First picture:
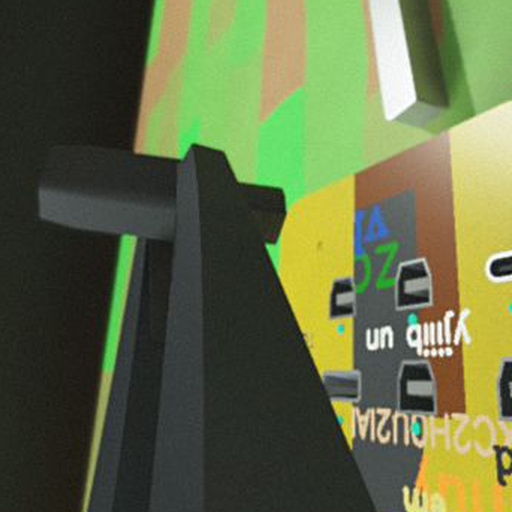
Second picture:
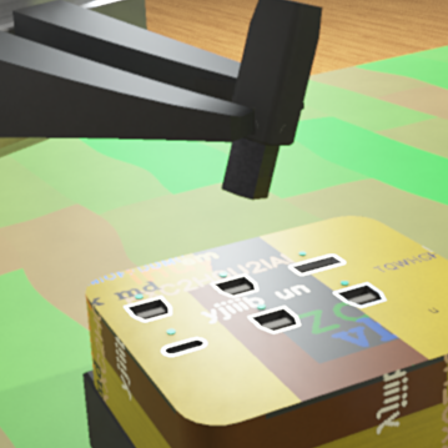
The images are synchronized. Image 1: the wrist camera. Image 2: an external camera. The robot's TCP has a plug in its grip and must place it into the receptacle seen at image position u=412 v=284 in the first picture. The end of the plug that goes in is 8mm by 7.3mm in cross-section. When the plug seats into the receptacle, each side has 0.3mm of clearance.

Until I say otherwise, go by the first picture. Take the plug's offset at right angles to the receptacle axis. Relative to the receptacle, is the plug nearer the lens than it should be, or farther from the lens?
Nearer

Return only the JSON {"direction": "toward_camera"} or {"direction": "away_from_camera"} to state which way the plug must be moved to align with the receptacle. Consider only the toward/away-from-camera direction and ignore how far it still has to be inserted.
{"direction": "away_from_camera"}

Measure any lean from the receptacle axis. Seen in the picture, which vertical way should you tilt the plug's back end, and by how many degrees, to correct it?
Up, 6°

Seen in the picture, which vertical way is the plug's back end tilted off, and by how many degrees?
Down, 6°

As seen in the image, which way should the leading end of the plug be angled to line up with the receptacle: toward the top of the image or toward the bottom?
bottom

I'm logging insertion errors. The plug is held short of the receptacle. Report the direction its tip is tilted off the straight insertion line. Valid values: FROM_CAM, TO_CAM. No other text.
TO_CAM

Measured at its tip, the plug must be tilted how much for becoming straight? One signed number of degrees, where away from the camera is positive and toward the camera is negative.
+16°

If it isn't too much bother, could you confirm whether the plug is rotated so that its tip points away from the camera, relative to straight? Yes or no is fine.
No

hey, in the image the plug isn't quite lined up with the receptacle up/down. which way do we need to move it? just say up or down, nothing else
down
